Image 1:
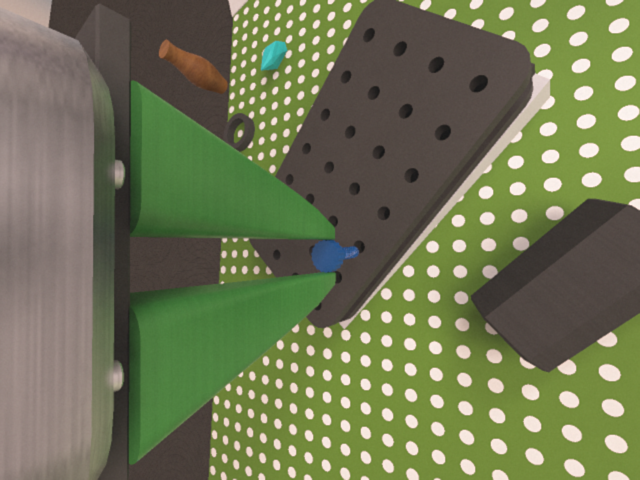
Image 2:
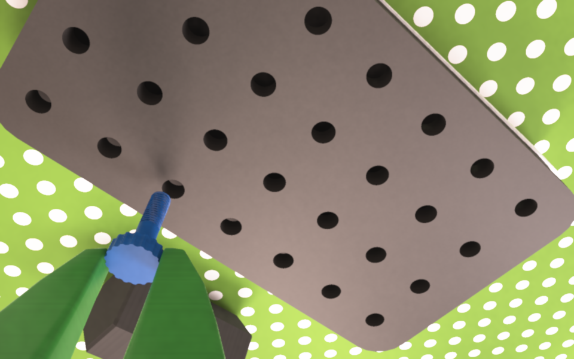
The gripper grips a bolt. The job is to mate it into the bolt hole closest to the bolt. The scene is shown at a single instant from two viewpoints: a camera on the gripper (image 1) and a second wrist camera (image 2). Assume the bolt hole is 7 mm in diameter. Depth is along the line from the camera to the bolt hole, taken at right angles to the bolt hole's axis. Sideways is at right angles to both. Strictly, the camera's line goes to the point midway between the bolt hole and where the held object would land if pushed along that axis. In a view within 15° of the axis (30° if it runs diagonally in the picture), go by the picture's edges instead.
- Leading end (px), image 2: (161, 198)
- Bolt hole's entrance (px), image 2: (173, 189)
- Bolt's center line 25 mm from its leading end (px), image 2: (135, 258)
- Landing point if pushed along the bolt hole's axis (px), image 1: (358, 251)
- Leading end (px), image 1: (353, 252)
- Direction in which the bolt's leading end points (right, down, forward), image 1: [0.56, -0.04, 0.83]
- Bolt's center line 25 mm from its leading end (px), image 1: (327, 256)
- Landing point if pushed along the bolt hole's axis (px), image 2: (165, 189)
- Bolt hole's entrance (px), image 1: (358, 247)
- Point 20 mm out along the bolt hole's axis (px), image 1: (337, 247)

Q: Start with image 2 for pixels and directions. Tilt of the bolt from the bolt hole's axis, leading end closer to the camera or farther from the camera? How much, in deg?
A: Closer, 5°
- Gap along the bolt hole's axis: 5.3 mm
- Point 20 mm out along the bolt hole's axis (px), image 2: (158, 229)

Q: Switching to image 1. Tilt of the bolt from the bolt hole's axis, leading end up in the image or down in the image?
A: Up

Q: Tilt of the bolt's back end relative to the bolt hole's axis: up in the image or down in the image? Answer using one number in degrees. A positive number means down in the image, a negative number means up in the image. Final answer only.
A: 3
